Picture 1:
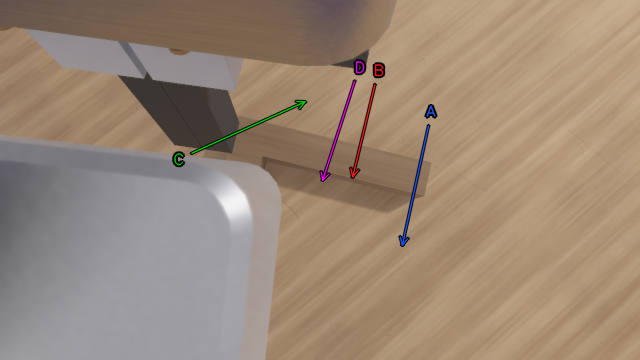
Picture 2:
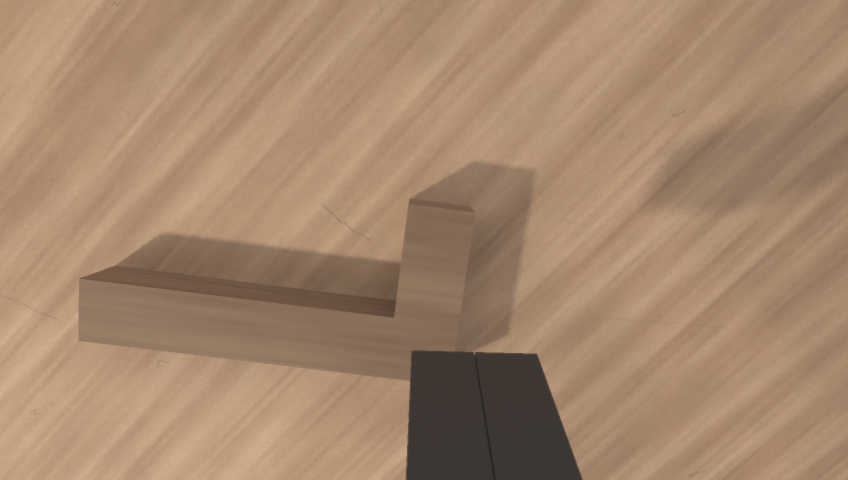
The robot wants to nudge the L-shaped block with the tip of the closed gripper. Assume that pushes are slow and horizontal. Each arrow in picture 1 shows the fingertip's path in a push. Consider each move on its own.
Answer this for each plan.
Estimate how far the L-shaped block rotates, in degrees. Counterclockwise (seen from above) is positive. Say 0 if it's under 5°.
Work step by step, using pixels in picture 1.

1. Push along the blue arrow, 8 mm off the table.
Center of mass: (309, 163)
Path: (428, 125) to (402, 245)
Looking along the push, its line passes 52 mm left of the center of mass.
Pushing on the left turns it clockwise.
Answer: -38

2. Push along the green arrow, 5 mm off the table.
Center of mass: (309, 163)
Path: (191, 153) to (305, 101)
Looking along the push, its line passes 30 mm left of the center of mass.
Pushing on the left turns it clockwise.
Answer: -30
